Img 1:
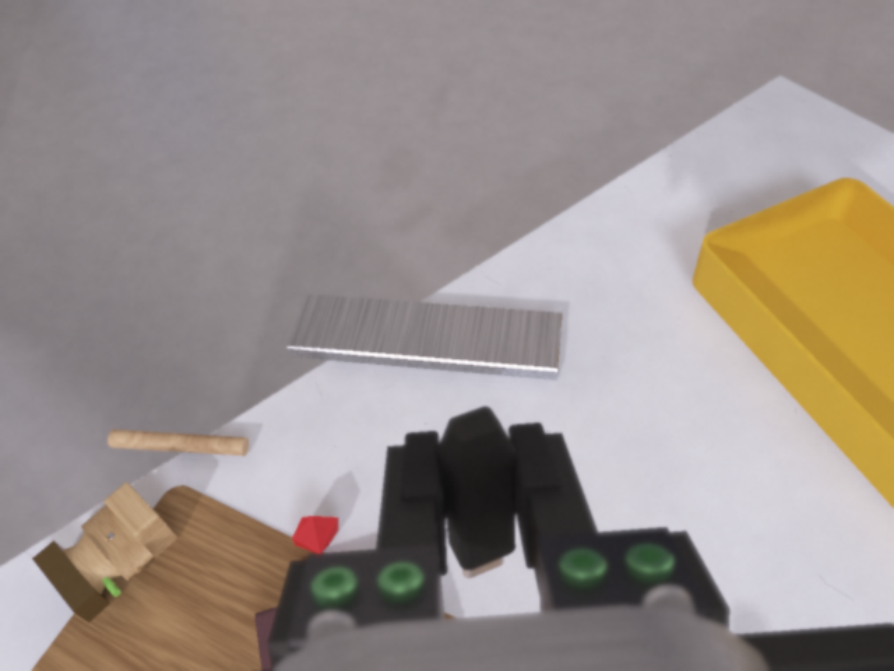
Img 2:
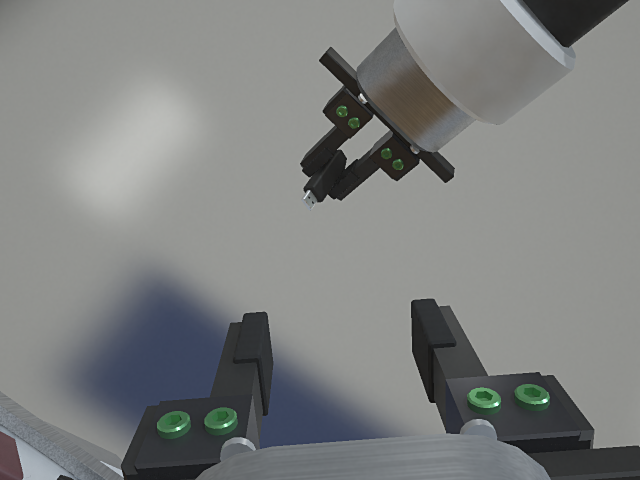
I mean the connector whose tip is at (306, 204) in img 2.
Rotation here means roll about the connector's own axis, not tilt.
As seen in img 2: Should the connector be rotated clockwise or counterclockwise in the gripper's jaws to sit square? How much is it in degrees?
counterclockwise, 20°

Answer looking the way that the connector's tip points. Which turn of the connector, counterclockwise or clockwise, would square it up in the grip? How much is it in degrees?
clockwise, 20°

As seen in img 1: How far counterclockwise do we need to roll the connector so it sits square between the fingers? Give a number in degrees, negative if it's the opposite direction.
-20

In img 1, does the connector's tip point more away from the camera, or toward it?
away
